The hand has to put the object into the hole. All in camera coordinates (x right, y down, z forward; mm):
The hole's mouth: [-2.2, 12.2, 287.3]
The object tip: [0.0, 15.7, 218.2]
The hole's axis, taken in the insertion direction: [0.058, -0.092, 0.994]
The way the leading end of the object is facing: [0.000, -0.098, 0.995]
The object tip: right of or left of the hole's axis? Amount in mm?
Right, 6.2 mm
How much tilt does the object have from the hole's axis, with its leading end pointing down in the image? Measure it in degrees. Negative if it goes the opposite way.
0
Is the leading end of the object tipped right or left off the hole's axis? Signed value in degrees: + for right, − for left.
-3
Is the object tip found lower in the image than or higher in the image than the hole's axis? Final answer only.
Higher
